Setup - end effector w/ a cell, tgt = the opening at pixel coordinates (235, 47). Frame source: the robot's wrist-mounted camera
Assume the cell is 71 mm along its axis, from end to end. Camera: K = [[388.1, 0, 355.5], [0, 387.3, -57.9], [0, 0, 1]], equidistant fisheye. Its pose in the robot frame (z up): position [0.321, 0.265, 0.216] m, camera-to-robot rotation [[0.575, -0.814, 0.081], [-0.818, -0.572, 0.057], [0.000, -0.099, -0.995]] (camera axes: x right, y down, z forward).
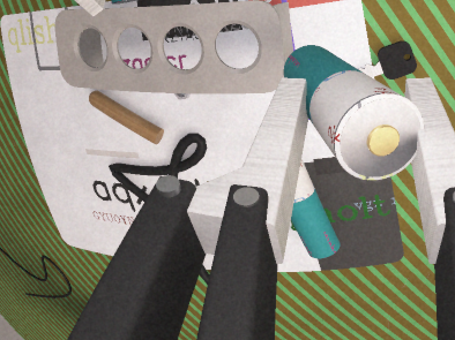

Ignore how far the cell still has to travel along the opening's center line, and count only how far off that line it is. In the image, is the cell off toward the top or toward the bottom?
Bottom
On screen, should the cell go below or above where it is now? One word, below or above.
above
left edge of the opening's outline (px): [213, 45]
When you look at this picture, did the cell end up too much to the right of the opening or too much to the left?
right
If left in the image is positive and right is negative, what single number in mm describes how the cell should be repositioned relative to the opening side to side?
+39.6 mm
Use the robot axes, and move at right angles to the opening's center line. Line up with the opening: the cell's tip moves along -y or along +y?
+y
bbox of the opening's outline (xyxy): [213, 24, 257, 69]
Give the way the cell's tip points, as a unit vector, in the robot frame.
[-0.19, 0.26, -0.95]
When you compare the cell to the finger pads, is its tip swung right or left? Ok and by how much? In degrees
19 degrees left
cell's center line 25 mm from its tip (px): [327, 88]
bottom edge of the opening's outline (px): [235, 69]
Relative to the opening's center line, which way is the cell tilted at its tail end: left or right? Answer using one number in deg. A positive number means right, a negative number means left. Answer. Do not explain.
19
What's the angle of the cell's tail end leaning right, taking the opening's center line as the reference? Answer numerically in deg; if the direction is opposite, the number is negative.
19
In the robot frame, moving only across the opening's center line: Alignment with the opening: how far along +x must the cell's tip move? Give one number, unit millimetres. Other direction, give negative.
-20.5
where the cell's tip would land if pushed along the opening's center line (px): [318, 56]
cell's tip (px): [310, 71]
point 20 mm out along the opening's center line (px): [221, 54]
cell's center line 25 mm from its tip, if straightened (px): [301, 89]
